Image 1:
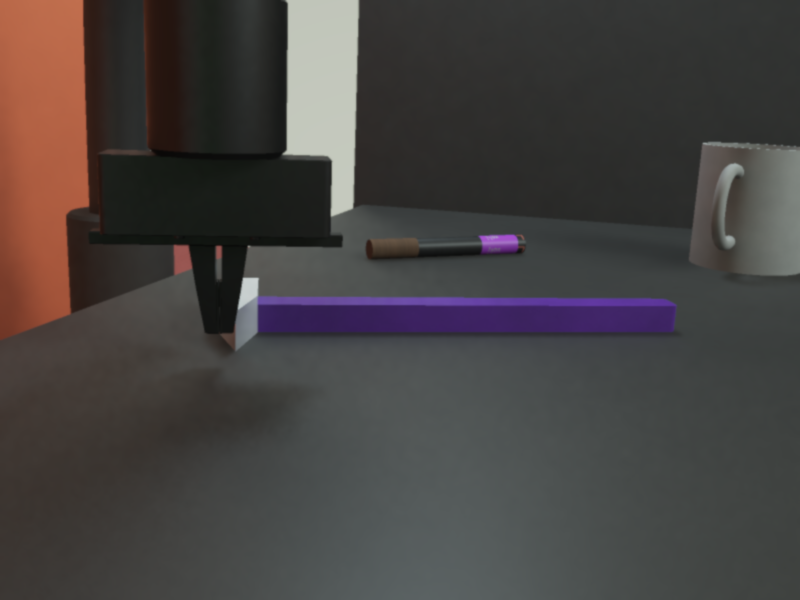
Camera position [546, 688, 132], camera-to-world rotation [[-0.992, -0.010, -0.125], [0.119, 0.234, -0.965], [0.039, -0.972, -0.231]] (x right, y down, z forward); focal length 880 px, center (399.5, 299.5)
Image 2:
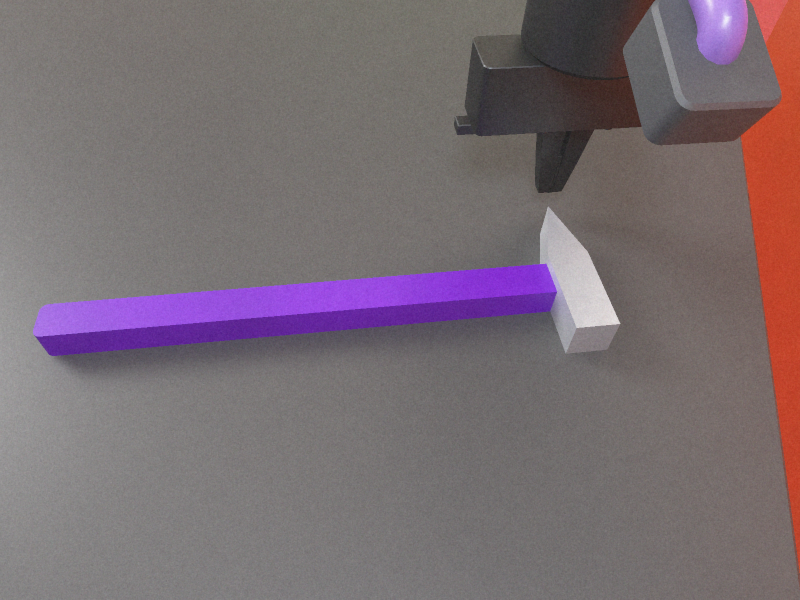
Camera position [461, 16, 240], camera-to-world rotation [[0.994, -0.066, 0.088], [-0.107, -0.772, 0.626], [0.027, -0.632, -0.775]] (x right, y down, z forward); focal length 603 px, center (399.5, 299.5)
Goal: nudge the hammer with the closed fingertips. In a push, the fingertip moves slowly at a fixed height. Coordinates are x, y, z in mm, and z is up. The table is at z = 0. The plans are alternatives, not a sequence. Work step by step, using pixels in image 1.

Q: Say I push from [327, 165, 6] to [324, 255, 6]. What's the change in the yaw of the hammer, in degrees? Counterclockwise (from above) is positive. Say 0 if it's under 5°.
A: Center of mass: [278, 309]
Path: [636, 303] to [704, 343]
Looking along the push, its line passes 227 mm left of the center of mass.
Pushing on the left turns it clockwise.
Answer: -16

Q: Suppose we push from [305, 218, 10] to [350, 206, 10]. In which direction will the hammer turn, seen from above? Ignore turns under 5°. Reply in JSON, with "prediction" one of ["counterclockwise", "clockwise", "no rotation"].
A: Center of mass: [278, 309]
Path: [707, 319] to [625, 313]
Looking along the push, its line passes 49 mm right of the center of mass.
The fingertip meets that side 65° from head-on, so it slides along it, and the force ends up near the center of mass.
Answer: {"prediction": "no rotation"}
